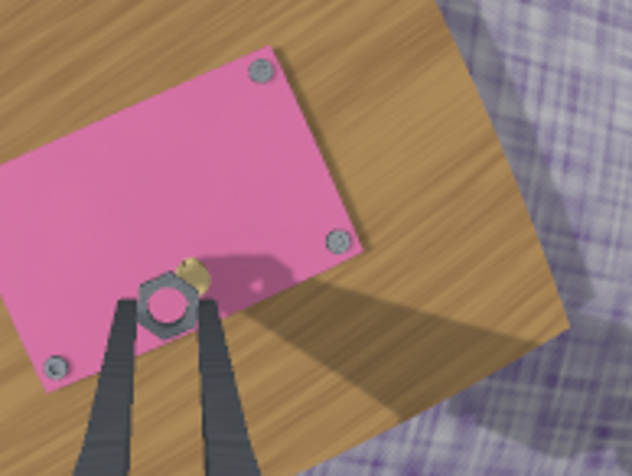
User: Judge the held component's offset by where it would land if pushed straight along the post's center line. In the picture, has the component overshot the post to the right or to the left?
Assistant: It has overshot to the left.
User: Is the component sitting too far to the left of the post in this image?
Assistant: Yes
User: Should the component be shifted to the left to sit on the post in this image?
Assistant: No
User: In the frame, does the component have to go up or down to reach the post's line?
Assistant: It has to go up in the frame.
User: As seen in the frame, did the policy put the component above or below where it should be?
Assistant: Below
